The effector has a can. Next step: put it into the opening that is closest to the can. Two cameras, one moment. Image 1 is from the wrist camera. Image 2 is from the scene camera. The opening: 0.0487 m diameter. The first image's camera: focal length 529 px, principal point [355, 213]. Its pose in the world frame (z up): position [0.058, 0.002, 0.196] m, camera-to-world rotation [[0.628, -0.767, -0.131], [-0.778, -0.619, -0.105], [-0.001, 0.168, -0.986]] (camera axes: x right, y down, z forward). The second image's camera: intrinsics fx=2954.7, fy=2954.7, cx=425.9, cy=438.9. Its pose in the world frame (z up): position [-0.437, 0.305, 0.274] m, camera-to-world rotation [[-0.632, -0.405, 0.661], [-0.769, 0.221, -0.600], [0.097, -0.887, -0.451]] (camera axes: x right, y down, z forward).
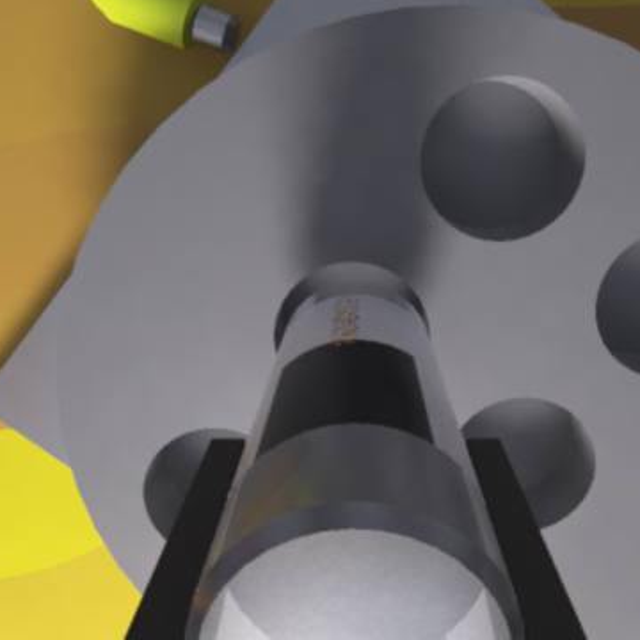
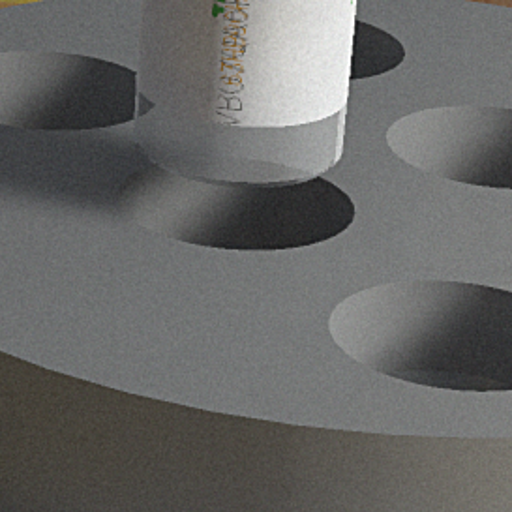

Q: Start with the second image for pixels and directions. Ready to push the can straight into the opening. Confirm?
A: Yes. It's lined up and straight, so push it straight in.
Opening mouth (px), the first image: [351, 337]
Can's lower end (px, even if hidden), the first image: [356, 349]
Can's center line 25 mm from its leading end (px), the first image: [356, 392]
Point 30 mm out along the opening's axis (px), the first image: [351, 384]
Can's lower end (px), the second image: [237, 151]
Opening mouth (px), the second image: [236, 202]
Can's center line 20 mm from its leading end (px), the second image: [244, 58]
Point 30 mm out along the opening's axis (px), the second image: [246, 63]
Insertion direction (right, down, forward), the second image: [-0.10, 0.89, 0.45]
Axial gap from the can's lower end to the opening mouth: 10.6 mm
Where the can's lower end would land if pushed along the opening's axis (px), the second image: [233, 199]
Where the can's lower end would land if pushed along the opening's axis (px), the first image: [356, 335]
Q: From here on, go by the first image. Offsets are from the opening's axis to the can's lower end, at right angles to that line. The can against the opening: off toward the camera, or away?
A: toward the camera
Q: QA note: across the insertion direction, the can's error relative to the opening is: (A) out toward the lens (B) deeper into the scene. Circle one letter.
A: A
